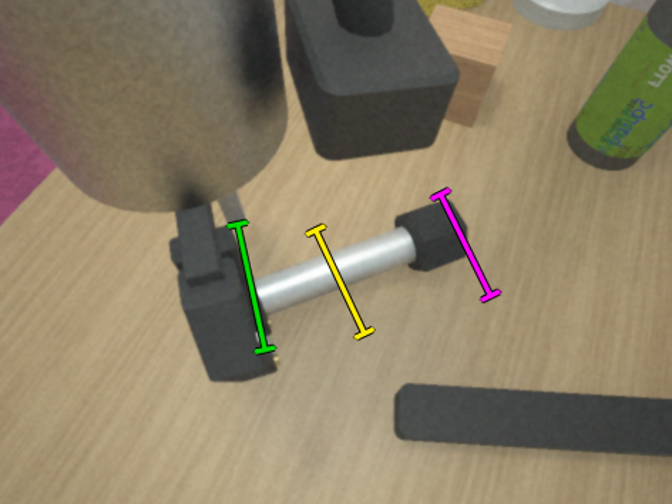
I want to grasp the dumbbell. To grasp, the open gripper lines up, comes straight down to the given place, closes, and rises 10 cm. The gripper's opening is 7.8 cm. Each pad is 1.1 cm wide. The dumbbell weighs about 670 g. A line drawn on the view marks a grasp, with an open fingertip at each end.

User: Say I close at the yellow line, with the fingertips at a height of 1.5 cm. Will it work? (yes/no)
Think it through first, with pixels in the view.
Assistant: Open fingertips: [315, 230] and [364, 333]
Way in: clear.
The fingers overlap it by 1.6 cm from their tips.
Width at the pads: 2.3 cm
Once gripped, the pads press on it head-on.
Weight: about 670 g
Center of mass: [335, 270], 0.1 cm horizontally from the middle of where it's gripped
The pads can hold that.
Answer: yes
